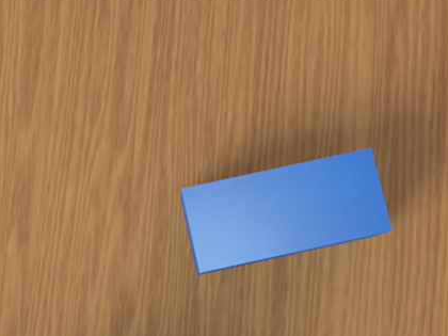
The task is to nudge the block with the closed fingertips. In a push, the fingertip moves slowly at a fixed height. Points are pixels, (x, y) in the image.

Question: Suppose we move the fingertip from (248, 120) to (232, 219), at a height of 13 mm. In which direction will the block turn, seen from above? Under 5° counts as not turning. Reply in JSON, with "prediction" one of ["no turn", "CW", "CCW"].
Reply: {"prediction": "CCW"}
